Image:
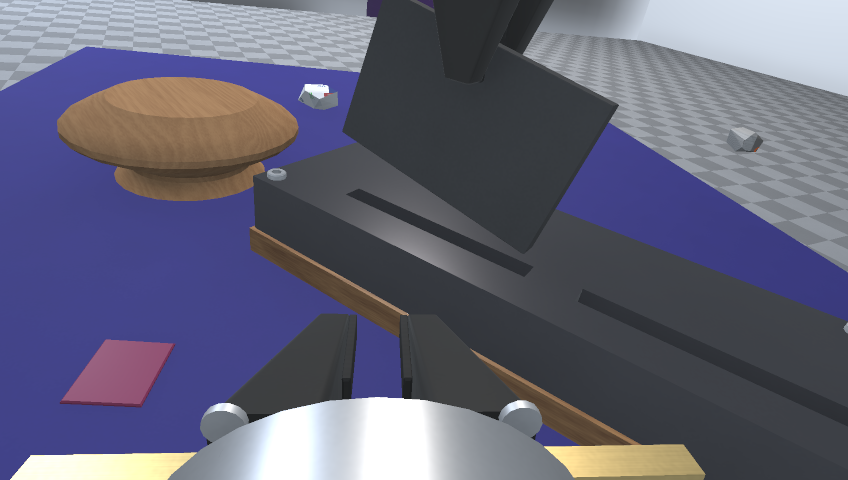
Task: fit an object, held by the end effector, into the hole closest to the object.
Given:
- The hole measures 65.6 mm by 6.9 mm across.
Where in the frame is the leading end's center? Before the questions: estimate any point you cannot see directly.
(431,186)
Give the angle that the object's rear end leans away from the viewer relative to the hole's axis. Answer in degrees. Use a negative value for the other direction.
-0.3
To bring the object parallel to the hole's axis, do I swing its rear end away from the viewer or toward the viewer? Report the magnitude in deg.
0.3° away
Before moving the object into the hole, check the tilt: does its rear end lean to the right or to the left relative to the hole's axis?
right
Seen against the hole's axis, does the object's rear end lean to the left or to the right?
right
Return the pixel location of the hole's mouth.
(432,227)
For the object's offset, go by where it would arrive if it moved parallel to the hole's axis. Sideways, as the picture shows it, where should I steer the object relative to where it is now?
Further right
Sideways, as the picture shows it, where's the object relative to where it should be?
Too far left
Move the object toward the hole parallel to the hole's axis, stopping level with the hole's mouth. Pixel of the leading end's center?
(423,235)
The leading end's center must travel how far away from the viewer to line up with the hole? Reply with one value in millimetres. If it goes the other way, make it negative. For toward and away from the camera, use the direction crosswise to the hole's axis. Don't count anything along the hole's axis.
5.6
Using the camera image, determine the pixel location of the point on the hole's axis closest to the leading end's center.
(440,180)
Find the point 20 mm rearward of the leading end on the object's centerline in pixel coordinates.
(459,122)
